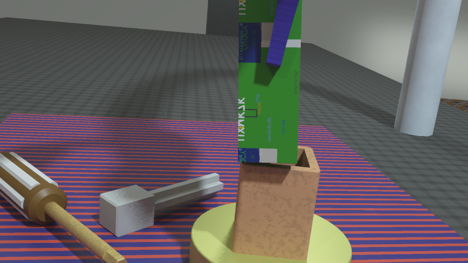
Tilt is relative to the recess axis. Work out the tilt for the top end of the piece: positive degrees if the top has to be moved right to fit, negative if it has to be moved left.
+6°
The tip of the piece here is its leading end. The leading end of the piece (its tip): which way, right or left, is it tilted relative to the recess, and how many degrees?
Right, 6°
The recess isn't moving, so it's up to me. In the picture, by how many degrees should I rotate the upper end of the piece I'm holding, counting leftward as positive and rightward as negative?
-6°
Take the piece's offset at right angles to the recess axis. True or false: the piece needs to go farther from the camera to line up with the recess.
True
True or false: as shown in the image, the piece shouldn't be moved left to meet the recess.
True
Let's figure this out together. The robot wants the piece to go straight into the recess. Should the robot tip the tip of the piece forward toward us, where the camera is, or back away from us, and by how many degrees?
Back away from us, 6 degrees.
